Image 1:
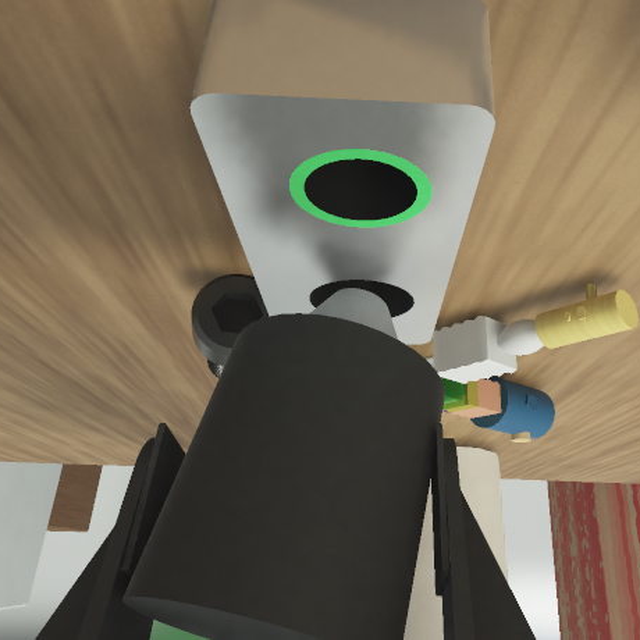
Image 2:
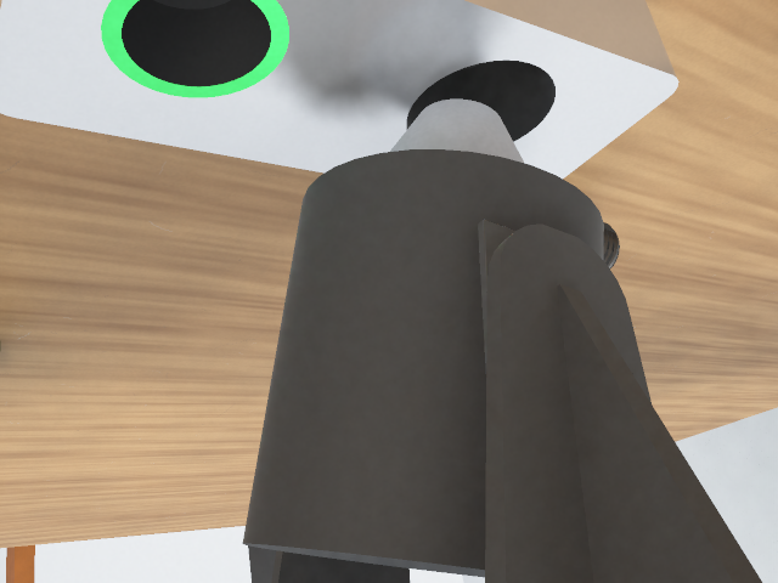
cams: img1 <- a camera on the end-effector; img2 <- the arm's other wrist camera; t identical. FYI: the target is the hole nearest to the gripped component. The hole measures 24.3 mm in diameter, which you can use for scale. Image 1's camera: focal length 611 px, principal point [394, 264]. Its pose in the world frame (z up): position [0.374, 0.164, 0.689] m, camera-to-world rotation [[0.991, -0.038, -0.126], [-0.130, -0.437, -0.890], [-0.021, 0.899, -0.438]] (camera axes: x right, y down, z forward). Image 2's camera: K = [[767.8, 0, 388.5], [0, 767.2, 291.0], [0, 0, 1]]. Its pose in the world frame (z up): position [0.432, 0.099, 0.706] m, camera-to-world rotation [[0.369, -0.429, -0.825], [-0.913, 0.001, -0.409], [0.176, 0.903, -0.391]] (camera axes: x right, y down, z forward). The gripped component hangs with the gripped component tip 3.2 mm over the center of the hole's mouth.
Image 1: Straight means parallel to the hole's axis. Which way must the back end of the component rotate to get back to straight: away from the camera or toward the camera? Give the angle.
Away from the camera, 13°

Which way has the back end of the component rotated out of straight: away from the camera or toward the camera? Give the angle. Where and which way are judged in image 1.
Toward the camera, 13°

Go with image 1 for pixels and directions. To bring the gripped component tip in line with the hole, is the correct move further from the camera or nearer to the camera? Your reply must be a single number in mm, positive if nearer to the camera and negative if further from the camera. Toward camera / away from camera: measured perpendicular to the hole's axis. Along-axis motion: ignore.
-4.9

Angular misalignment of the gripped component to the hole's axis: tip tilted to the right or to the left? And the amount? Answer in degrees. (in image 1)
11° right

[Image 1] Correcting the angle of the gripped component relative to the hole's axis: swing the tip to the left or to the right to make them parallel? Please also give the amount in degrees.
11° left
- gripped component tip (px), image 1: [360, 306]
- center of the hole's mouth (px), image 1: [361, 301]
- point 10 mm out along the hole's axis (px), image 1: [359, 342]
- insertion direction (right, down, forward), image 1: [0.02, -0.90, 0.44]
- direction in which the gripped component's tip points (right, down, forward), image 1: [0.20, -0.76, 0.62]
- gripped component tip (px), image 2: [460, 123]
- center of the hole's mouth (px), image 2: [480, 112]
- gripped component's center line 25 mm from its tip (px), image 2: [445, 271]
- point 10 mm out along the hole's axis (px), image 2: [495, 164]
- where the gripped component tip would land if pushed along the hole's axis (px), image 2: [455, 107]
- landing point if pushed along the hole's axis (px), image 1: [360, 293]
